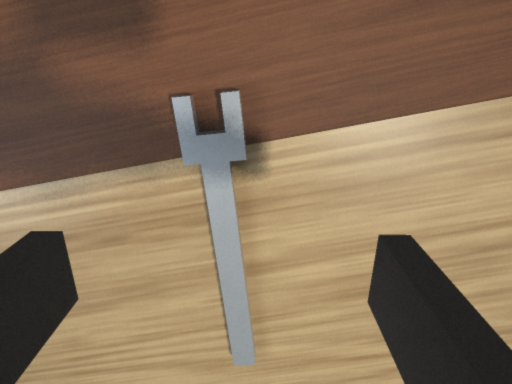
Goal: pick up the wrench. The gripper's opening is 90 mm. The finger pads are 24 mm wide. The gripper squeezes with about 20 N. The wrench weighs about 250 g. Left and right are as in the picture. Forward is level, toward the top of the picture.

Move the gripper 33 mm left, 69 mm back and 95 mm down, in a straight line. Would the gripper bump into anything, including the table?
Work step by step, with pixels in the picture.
Path of the gripper's tip: [222, 264] to [190, 271]
Height above the table: 100 mm to 5 mm
Nothing is in the way.
Answer: No
